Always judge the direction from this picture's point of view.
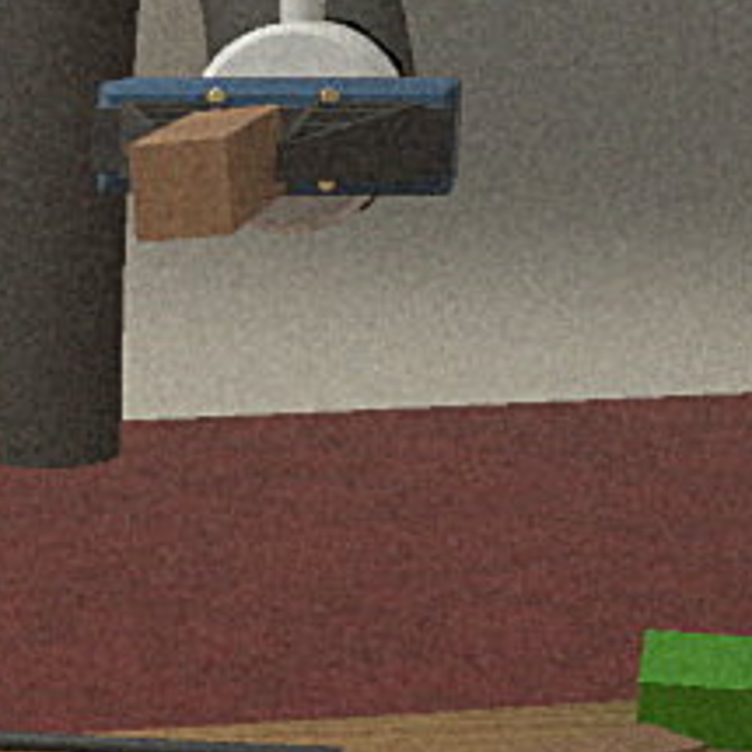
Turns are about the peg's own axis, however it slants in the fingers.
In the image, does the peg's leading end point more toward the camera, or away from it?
toward
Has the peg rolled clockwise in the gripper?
no
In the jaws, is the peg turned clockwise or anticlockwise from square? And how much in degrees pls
anticlockwise, 6 degrees
